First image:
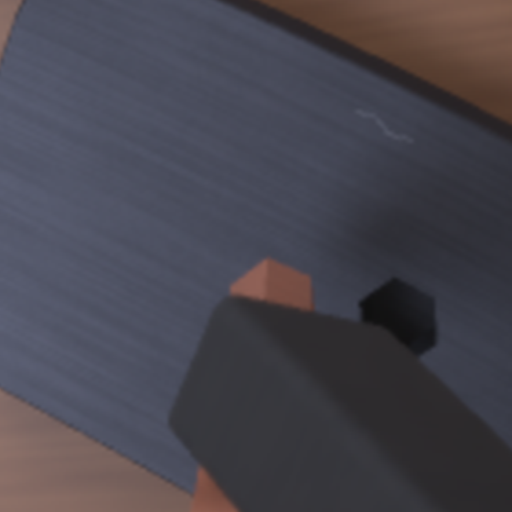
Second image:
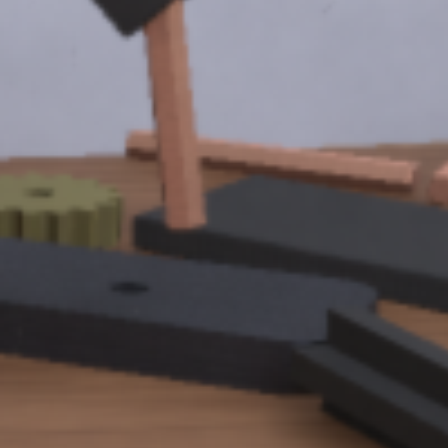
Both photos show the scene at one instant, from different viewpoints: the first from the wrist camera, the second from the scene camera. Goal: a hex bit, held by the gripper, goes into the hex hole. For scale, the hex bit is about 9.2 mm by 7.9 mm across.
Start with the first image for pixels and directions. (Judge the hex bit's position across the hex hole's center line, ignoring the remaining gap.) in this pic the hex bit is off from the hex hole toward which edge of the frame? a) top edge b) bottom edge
a
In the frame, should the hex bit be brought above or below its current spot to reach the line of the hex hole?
Below
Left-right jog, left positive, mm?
-12 mm
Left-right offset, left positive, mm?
12 mm
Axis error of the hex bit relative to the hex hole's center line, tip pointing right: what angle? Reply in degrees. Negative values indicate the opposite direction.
-8.7
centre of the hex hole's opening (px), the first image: (398, 322)
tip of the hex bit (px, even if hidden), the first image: (273, 303)
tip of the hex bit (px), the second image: (185, 226)
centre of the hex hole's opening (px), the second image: (129, 287)
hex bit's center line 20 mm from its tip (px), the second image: (176, 137)
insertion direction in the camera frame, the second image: [0.02, 0.96, 0.30]
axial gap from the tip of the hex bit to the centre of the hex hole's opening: 16 mm
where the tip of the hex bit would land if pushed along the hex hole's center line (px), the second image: (182, 294)
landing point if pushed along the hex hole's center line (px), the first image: (297, 269)
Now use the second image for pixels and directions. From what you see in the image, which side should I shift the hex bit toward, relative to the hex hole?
The left
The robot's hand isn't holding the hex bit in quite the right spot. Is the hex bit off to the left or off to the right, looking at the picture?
It's off to the right.
